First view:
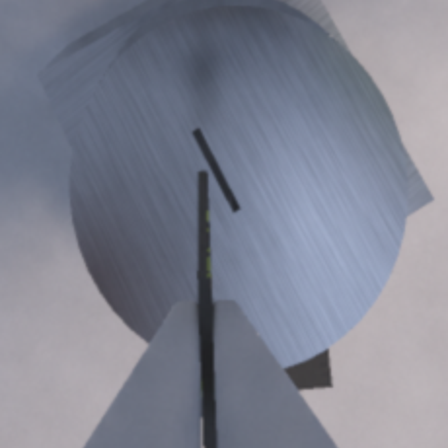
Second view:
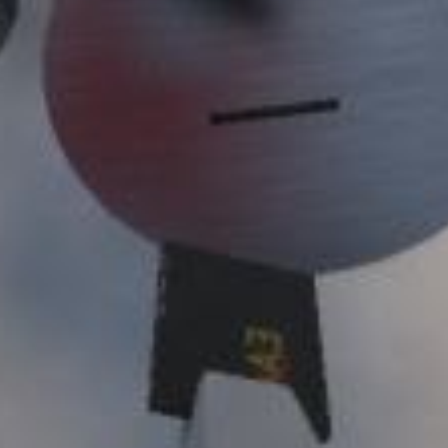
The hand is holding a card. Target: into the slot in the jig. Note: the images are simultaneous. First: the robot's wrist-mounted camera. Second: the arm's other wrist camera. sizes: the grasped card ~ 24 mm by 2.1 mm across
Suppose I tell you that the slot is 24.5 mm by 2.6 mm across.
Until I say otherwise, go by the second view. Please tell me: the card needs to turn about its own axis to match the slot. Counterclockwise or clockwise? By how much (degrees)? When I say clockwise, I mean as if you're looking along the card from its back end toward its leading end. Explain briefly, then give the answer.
Across its leading end, its midline runs from (162, 243) to (311, 278)
Matched to the slot, that would run from (160, 269) to (316, 253)
So it's rolled about 27° clockwise
Final answer: 27° counterclockwise
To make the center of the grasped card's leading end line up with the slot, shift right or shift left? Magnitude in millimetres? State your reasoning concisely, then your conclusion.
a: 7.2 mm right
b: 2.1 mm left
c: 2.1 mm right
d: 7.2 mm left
Leading end at (238, 262), slot at (274, 112)
Gap along the axis ≈ 40.0 mm
Pushed straight in, it lands at (235, 117)
Its miss has a component of 38.4 px left
Scale that way ≈ 5.34 px/mm
Offset = 38.4 / 5.34 = 7.2 mm
Final answer: a
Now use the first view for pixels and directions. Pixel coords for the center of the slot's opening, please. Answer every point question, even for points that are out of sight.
(216, 169)
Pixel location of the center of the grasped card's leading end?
(205, 233)
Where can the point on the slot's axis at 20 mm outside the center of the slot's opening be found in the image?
(218, 210)
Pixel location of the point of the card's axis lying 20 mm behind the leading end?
(206, 307)
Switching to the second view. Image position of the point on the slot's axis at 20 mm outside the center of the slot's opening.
(279, 177)
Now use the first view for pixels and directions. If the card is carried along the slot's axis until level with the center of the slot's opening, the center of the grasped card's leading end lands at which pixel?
(203, 146)
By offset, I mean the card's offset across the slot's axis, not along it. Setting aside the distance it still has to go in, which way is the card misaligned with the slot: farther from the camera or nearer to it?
Nearer
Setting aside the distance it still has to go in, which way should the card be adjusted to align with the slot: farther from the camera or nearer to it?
Farther
